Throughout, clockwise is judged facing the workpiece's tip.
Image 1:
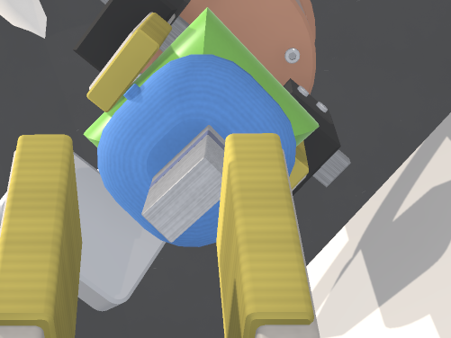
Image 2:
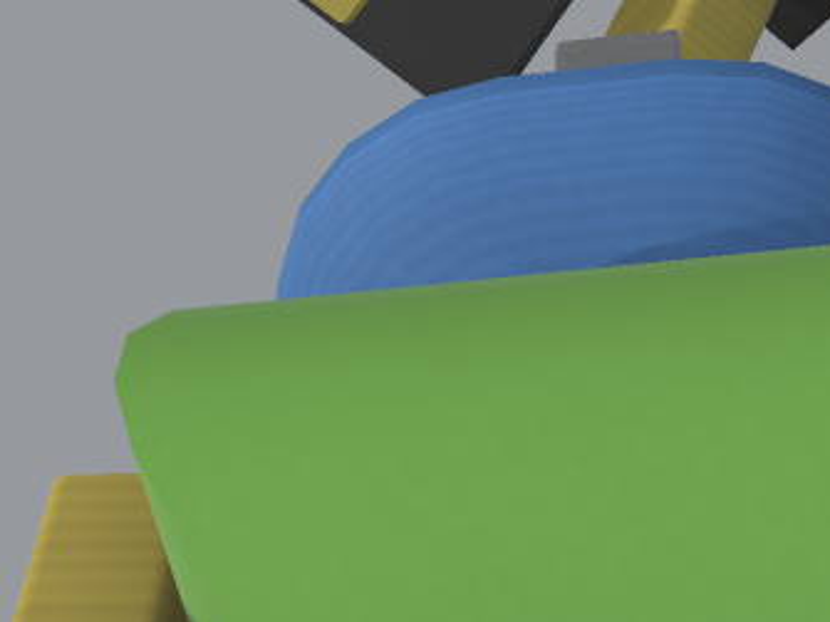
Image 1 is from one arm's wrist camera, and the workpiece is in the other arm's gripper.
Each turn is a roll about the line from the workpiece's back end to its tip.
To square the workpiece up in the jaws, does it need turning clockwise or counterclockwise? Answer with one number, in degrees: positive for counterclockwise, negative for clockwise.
6

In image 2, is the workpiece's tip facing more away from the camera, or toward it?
Away

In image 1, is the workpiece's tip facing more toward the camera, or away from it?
Toward
